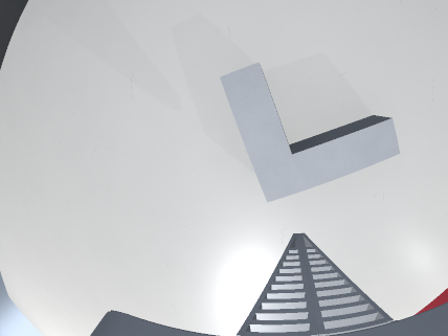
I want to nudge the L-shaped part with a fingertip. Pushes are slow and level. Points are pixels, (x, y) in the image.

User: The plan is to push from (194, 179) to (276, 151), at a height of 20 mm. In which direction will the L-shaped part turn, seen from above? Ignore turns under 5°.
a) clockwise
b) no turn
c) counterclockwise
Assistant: b
